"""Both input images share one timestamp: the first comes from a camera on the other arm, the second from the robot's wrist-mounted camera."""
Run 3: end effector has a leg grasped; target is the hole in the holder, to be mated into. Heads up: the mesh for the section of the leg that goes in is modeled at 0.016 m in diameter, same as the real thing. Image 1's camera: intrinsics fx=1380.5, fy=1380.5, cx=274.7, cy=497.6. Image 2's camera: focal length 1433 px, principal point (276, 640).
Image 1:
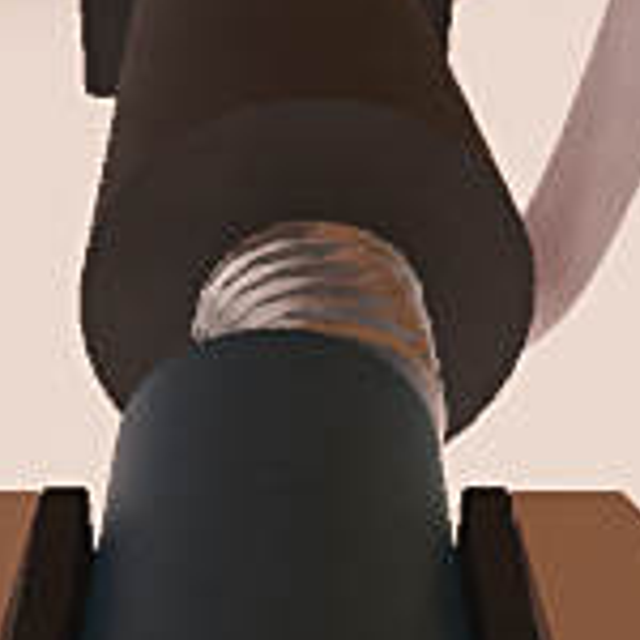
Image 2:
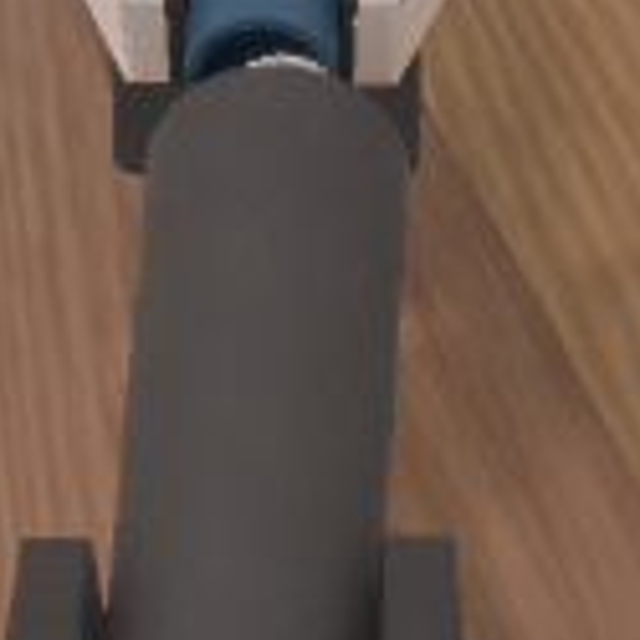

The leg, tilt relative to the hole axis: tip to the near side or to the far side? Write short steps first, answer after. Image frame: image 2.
If it were straight, the leg would be seen about 35° from end-on
It's seen about 37° from end-on
Its back end leans 37 - 35 = 2° to the far side, so its tip points to the near side
Answer: Near side
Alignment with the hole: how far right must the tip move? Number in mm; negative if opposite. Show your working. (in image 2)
Tip at (283, 106), hole at (261, 89)
Gap along the axis ≈ 3.2 mm
Pushed straight in, it lands at (283, 91)
Its miss has a component of 22.2 px right
Scale that way ≈ 7.92 px/mm
Offset = 22.2 / 7.92 = 2.8 mm
Answer: -2.8
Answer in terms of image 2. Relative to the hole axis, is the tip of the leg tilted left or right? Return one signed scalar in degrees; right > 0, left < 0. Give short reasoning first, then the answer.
Tip at (283, 106)
50 mm back along its center line: (259, 409)
If it were straight, that would be at (285, 399)
The difference has a component of 25.7 px left
At about 9.43 px/mm, that's 25.7 / 9.43 = 2.7 mm
Its back end leans asin(2.7 / 50) = 3° that way, so its tip points right
Answer: +3
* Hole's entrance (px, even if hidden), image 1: (277, 467)
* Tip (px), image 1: (322, 433)
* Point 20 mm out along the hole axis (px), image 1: (278, 299)
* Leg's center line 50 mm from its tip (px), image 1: (281, 93)
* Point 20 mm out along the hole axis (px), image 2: (260, 192)
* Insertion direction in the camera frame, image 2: [0.00, -0.83, 0.56]
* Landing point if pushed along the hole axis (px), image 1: (323, 464)
